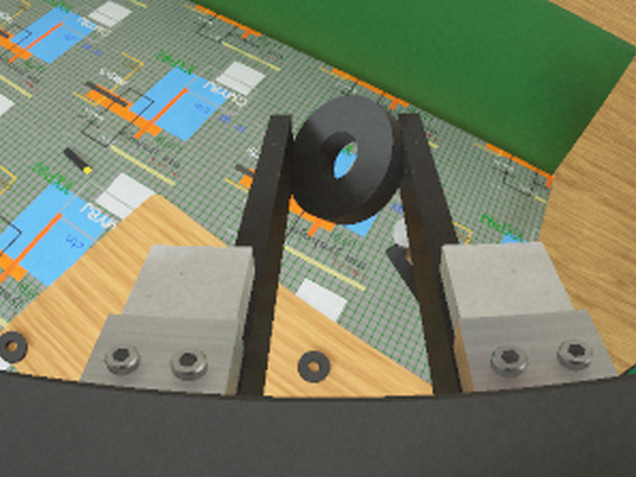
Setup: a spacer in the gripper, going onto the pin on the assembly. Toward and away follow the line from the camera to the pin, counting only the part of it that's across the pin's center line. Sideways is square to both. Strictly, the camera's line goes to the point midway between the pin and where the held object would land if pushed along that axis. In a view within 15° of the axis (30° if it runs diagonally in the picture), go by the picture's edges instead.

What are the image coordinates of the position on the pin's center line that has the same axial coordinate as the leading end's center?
(371, 164)
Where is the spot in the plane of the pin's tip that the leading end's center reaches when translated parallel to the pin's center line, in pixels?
(395, 231)
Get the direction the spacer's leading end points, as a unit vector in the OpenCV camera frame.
[0.58, 0.32, 0.75]
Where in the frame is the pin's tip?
(407, 232)
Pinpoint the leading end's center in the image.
(353, 164)
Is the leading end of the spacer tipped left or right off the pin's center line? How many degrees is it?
20° right
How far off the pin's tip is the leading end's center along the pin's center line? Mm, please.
61.1 mm
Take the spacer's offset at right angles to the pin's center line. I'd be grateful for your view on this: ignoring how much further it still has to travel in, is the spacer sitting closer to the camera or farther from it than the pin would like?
farther
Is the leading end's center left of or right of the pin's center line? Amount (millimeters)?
3.6 mm left
